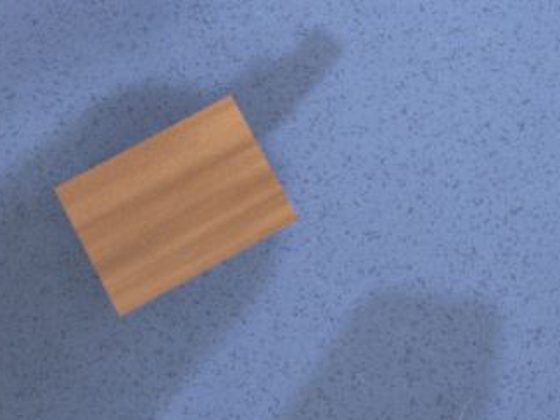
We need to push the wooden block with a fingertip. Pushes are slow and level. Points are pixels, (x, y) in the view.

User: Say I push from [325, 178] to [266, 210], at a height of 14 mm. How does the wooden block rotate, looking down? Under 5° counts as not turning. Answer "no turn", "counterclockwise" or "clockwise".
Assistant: clockwise
